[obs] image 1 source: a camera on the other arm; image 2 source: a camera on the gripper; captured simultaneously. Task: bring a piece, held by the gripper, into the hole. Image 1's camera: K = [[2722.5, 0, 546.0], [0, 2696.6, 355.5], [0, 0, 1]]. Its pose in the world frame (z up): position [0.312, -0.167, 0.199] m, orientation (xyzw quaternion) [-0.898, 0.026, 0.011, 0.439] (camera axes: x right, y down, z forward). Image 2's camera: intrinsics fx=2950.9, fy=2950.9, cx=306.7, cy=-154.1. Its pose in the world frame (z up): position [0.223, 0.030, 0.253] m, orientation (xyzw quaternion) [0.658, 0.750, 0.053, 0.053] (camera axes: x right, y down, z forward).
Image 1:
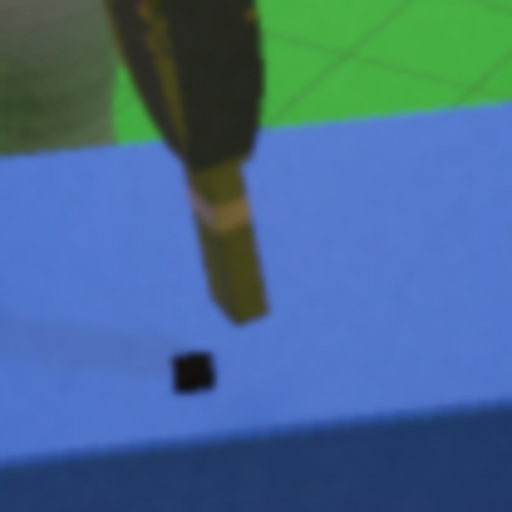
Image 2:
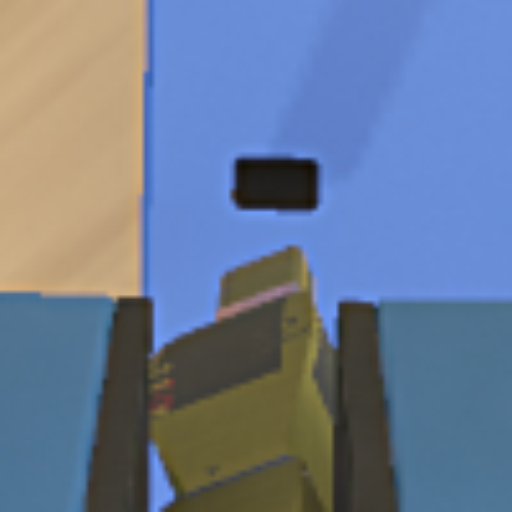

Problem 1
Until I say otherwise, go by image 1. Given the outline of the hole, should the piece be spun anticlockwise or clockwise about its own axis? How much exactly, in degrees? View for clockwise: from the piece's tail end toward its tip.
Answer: 23° clockwise
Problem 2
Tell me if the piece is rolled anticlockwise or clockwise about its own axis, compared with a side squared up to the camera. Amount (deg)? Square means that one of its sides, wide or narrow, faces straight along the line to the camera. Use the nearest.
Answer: Unclear from this view: somewhere between 6° clockwise and 23° anticlockwise. I'd look again from closer, or from another side.
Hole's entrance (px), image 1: (193, 372)
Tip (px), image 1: (240, 306)
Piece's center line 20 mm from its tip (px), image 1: (204, 126)
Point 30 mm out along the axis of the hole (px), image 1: (151, 103)
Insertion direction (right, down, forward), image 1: [0.04, 0.79, 0.62]
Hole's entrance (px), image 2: (276, 184)
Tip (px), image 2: (268, 281)
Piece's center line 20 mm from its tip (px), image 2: (261, 359)
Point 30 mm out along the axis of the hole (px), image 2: (266, 309)
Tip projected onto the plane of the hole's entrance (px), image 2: (270, 252)
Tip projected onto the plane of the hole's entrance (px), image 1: (249, 367)
